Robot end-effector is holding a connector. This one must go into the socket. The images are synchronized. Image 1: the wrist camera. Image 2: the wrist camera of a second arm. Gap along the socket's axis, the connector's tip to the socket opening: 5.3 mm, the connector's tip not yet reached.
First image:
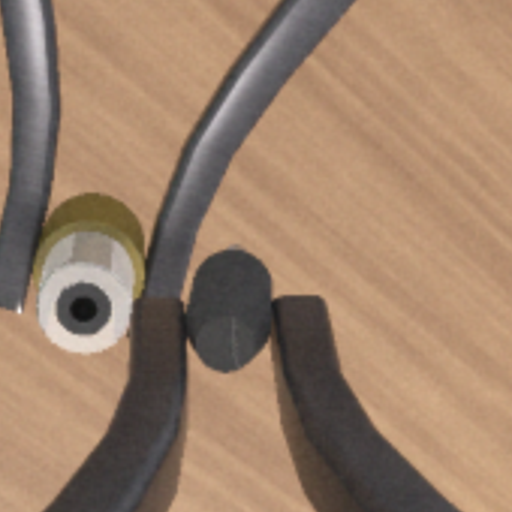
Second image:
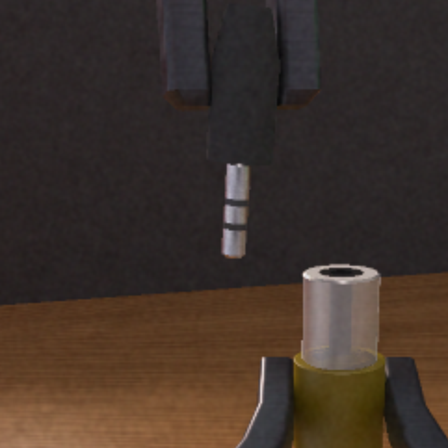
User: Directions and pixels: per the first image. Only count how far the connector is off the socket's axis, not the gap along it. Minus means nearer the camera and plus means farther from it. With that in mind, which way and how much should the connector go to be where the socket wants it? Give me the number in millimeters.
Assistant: +8.8 mm

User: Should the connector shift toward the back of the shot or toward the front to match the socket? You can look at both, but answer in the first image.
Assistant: Toward the back

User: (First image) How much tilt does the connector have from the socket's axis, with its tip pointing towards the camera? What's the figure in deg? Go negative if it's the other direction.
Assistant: -1.3

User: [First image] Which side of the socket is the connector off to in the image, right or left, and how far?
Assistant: Right, 19.9 mm

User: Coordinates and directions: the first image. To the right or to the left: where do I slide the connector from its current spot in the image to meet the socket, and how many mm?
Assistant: To the left, 19.9 mm

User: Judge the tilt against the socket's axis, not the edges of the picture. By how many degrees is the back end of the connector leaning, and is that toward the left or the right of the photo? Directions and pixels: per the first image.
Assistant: 4.9°, toward the left.
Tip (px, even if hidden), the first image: (236, 256)
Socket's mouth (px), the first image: (83, 309)
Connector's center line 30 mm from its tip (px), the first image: (226, 331)
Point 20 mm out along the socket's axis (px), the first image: (75, 363)
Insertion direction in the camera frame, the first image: [0.00, -0.38, 0.93]
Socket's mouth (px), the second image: (341, 272)
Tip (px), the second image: (233, 256)
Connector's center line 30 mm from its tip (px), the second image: (247, 42)
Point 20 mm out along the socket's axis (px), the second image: (343, 148)
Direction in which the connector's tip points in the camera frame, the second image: [-0.09, 0.94, 0.34]
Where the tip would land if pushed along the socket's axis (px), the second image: (234, 291)
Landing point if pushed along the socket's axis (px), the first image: (234, 244)

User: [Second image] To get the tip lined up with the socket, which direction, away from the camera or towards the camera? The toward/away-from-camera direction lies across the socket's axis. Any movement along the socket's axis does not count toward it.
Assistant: Away

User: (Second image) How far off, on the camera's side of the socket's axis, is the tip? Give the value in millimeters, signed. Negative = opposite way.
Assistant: 13.4
